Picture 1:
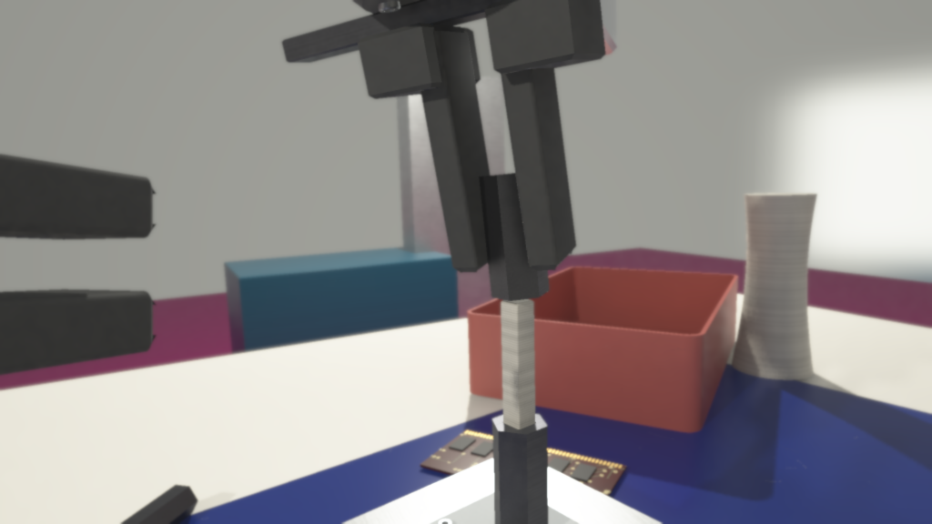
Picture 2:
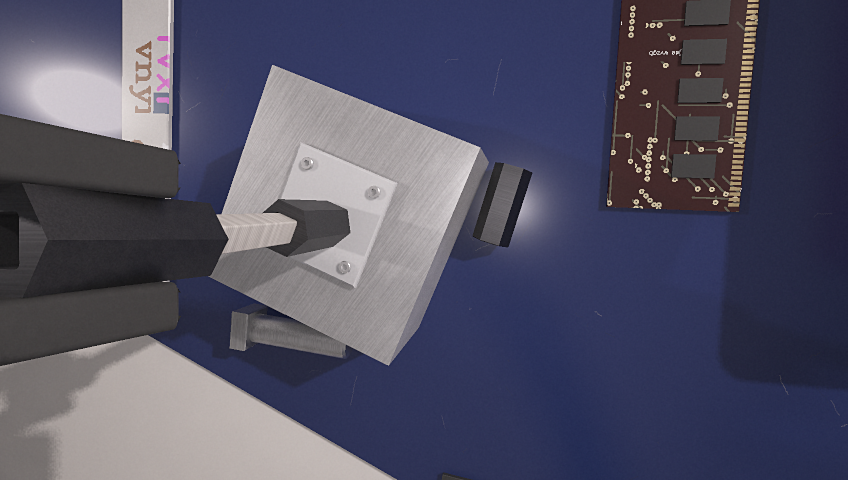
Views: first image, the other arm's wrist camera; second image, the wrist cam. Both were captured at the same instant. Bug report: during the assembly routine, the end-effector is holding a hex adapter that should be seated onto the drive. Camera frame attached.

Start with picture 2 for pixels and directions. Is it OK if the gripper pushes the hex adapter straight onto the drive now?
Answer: No. Tilt the hex adapter's tail end 4.1 degrees down in the image, pivoting on its leading end. Twist it 23.9 degrees clockwise, as seen from its tail end. Shift the hex adapter 0.6 mm up in the image and 1.2 mm farther from the camera. Then push it straight on.
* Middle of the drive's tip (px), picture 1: (517, 300)
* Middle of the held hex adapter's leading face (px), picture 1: (520, 294)
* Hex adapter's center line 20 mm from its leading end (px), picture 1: (513, 218)
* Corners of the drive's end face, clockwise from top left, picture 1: (502, 300), (517, 297), (531, 300), (516, 303)
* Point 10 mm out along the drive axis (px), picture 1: (516, 262)
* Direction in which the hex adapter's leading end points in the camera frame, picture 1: [0.11, 0.98, 0.15]
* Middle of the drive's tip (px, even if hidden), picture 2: (193, 236)
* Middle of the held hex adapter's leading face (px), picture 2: (194, 239)
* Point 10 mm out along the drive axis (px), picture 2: (151, 240)
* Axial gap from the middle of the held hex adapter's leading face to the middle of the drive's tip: 1.3 mm
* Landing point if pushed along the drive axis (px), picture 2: (198, 239)
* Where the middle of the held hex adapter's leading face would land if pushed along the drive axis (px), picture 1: (520, 299)
